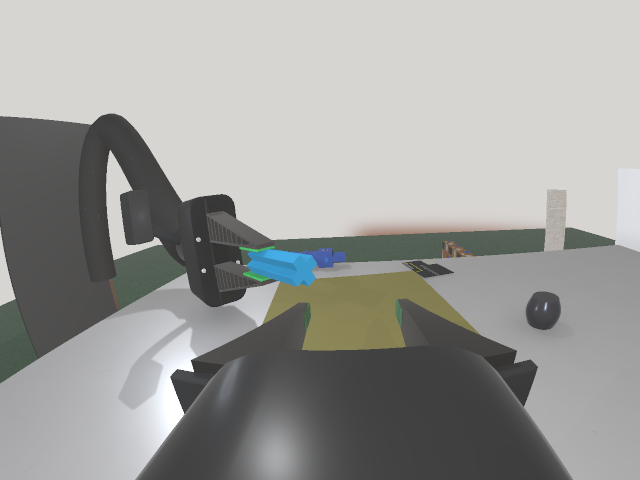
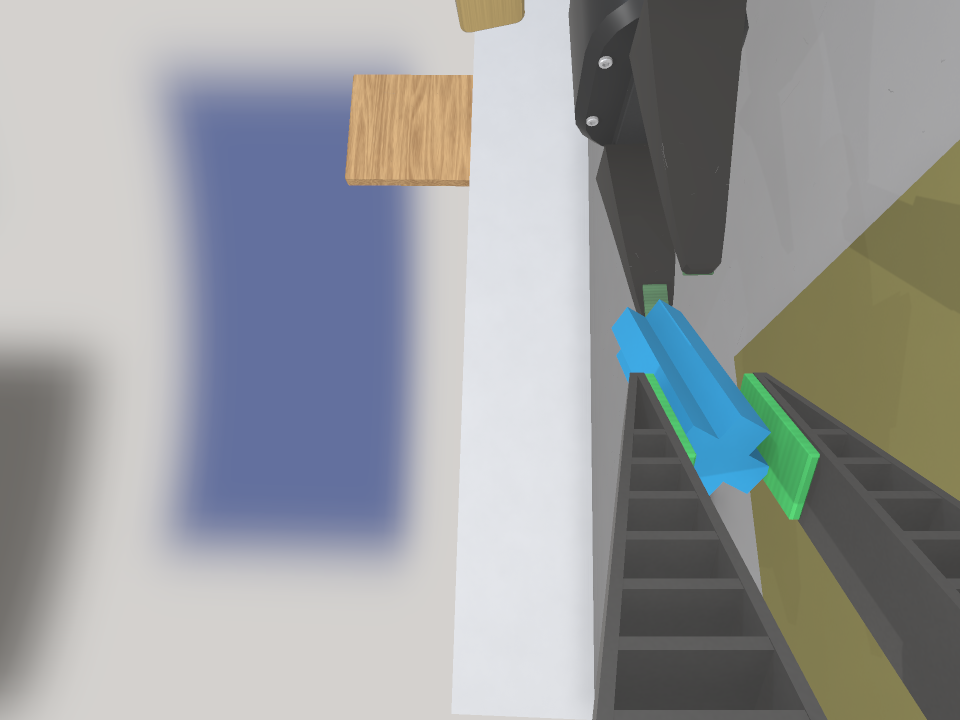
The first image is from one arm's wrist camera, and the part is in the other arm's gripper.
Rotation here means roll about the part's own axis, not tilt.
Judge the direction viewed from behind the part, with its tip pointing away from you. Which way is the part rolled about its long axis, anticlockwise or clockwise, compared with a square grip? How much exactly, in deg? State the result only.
Clockwise, 30 degrees

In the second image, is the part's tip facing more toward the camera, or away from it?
Away

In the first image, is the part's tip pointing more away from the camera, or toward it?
Toward

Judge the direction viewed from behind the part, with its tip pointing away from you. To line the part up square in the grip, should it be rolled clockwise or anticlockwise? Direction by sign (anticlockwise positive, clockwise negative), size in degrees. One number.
30
